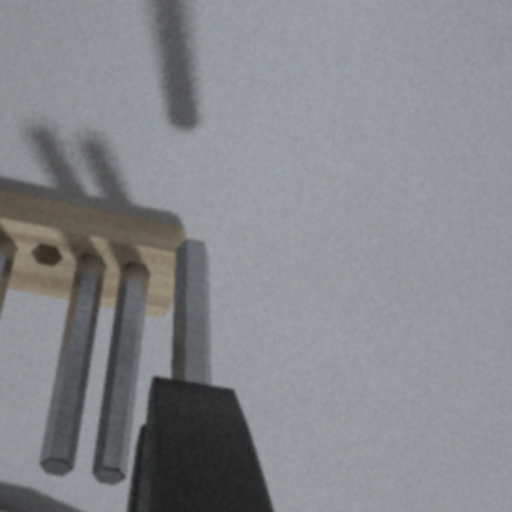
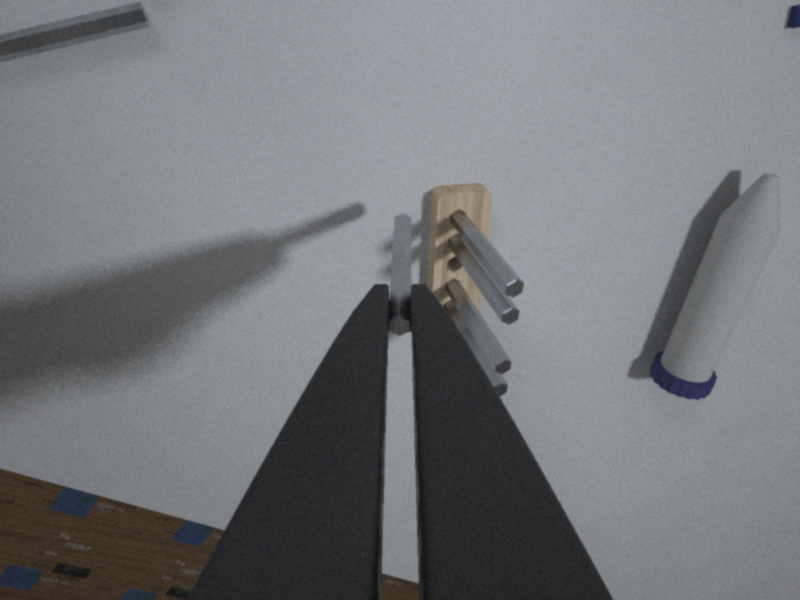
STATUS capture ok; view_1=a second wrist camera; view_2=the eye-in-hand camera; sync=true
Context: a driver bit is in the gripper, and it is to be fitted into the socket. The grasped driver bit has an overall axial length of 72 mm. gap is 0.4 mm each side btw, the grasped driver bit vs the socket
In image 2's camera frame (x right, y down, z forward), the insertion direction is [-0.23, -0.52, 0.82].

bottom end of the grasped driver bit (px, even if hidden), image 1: (192,251)
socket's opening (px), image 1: (46,255)
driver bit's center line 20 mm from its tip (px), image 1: (191,299)
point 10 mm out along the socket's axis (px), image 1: (40,282)
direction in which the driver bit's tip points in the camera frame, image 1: [0.01, -0.58, 0.81]
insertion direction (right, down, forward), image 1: [0.06, -0.76, 0.64]
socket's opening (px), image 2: (454,264)
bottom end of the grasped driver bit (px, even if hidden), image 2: (402,221)
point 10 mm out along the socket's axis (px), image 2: (461,274)
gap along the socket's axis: 19.5 mm
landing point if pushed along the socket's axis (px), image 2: (392,202)
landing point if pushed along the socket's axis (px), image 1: (196,194)
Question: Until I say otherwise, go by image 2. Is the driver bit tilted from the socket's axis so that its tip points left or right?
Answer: right
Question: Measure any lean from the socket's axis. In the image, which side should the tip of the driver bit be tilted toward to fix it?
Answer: Left
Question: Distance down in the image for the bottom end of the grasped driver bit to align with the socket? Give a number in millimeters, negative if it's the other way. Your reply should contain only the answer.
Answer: 33.4
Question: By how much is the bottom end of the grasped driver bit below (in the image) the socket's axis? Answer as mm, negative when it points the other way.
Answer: -33.4
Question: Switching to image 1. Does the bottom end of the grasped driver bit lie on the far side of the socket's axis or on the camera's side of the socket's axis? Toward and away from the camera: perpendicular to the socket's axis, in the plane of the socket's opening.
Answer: camera's side
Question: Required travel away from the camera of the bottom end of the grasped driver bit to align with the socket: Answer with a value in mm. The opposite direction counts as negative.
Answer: 28.3
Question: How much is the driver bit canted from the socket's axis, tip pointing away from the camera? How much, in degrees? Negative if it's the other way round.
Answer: 14
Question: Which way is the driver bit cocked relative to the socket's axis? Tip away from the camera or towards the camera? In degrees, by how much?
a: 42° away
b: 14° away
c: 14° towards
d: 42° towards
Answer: b
